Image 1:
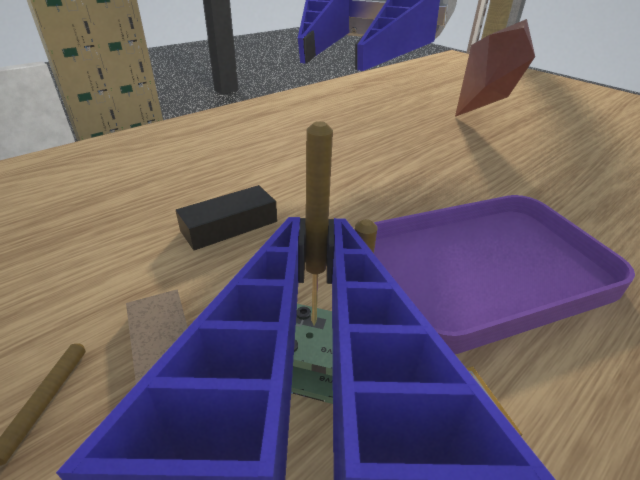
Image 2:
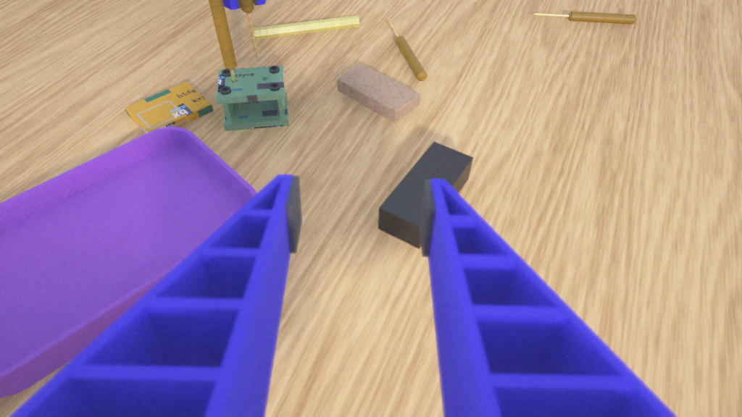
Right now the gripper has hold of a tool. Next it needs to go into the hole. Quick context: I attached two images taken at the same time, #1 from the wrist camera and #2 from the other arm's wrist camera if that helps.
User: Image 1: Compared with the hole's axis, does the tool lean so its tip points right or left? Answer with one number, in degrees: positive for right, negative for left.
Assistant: 0
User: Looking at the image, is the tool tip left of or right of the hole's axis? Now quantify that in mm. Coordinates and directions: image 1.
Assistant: 1.7 mm right
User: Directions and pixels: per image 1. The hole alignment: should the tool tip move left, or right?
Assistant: left
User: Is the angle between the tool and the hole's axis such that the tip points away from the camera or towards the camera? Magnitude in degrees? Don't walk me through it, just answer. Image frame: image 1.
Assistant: 0°
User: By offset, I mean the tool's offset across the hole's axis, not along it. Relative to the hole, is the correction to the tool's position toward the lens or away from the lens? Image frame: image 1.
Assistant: Away from the lens
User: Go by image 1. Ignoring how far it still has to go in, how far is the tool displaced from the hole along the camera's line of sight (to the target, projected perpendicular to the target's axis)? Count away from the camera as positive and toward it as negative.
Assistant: -4.7 mm
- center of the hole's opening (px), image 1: x=309, y=335
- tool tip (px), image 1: x=314, y=325
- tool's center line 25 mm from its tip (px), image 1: x=315, y=280
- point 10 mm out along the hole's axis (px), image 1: x=309, y=319
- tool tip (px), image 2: x=256, y=58
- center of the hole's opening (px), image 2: x=264, y=78
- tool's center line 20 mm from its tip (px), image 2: x=251, y=27
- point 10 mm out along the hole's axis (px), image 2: x=262, y=64
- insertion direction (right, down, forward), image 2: [-0.01, 0.66, 0.75]
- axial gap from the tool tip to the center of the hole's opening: 12.0 mm
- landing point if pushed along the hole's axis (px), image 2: x=260, y=75
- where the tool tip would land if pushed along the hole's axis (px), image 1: x=313, y=344
